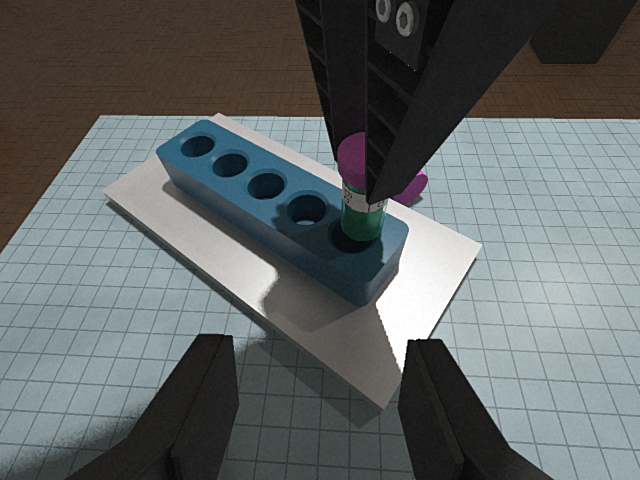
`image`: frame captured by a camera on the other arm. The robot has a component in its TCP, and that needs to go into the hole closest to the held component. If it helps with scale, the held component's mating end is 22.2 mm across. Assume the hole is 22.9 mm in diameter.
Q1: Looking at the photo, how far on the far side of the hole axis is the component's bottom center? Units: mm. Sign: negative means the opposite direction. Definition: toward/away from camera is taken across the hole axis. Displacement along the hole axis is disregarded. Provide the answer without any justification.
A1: 4.0
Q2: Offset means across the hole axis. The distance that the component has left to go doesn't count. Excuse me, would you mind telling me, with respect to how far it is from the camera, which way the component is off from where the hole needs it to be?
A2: Too far from the camera
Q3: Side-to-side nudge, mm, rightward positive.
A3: -4.6 mm
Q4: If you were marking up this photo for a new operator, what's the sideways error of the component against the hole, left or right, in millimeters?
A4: Right, 4.6 mm
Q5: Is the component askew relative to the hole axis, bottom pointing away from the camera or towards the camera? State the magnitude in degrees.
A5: 0°
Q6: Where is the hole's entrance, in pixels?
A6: (352, 233)
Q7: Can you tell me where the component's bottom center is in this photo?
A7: (361, 225)
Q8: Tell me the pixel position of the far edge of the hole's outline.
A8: (354, 217)
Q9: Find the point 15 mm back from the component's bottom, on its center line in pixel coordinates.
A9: (363, 206)
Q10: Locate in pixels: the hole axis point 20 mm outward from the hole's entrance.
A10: (354, 208)
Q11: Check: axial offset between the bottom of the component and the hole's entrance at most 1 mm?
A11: no
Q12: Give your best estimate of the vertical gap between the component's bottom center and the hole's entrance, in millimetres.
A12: 2.7
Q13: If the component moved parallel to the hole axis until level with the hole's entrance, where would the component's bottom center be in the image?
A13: (361, 228)
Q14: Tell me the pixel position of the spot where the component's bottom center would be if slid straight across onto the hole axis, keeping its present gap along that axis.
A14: (352, 230)
